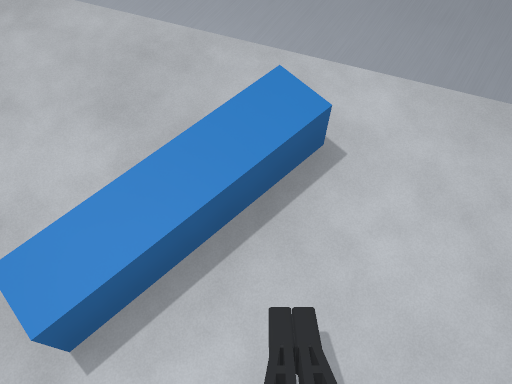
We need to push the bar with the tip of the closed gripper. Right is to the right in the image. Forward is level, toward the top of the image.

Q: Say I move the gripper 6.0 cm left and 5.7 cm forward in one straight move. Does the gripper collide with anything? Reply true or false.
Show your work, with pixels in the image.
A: Path of the gripper's tip: (291, 320) to (146, 185)
Height above the table: 1.5 cm to 1.5 cm
After 4.4 cm, a finger hits the bar at (186, 231).
Answer: true

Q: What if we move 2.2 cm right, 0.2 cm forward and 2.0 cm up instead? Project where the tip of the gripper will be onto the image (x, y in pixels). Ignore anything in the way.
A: (364, 302)
